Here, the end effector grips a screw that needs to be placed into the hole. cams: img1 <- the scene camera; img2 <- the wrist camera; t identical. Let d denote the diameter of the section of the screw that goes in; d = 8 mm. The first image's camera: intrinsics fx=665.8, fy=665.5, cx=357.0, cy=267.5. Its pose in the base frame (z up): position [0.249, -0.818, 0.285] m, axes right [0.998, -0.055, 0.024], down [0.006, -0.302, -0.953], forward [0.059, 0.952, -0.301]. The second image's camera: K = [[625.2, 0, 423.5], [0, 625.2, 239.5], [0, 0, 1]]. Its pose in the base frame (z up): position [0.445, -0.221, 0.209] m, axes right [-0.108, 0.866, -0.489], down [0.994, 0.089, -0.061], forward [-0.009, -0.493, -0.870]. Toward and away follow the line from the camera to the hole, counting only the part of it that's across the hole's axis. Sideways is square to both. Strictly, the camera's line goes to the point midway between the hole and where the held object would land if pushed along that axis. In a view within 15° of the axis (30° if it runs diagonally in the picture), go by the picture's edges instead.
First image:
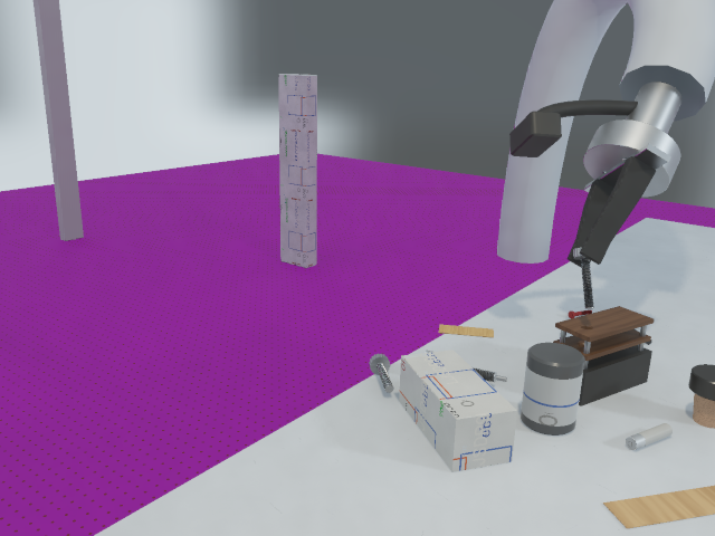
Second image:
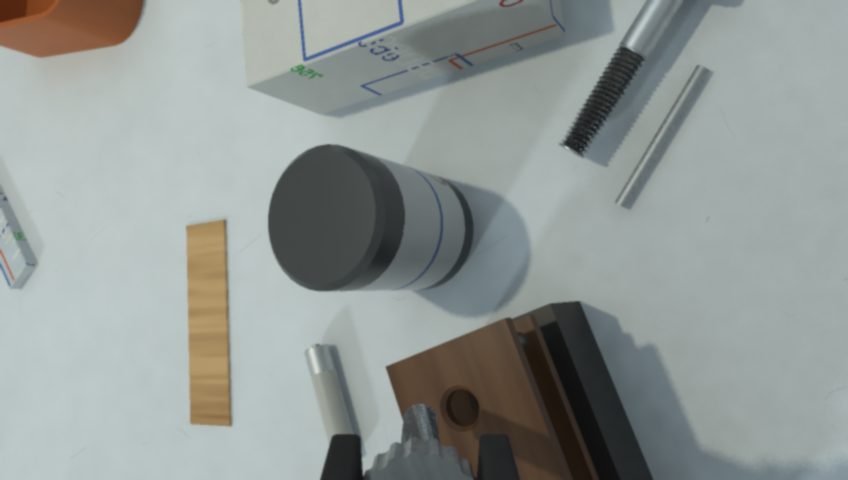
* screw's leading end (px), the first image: (589, 308)
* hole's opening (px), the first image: (586, 327)
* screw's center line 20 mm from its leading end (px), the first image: (587, 285)
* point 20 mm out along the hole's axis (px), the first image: (589, 305)
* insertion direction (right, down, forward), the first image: [-0.02, 0.95, 0.30]
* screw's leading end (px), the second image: (420, 420)
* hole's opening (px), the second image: (460, 408)
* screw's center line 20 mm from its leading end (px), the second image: (420, 447)
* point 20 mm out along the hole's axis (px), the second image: (421, 423)
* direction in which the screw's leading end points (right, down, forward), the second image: [-0.01, 0.02, 1.00]
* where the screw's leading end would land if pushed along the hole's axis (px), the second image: (455, 406)
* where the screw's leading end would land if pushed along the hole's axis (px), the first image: (586, 327)
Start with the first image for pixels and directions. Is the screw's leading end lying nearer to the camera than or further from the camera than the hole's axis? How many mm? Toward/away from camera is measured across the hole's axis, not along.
nearer, 1 mm
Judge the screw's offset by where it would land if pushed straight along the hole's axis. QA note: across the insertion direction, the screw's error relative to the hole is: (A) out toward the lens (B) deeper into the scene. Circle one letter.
A
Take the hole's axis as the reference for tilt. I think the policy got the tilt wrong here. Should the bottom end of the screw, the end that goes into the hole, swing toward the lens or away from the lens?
away
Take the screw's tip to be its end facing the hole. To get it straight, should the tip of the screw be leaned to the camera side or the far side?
Lean it 27° to the far side.
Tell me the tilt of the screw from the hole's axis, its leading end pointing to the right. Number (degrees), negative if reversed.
12
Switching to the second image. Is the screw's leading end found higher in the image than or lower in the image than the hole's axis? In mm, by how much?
higher, 1 mm
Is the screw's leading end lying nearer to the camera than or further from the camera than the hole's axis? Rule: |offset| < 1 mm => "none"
further
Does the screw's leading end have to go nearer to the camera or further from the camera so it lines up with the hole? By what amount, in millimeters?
nearer, 1 mm
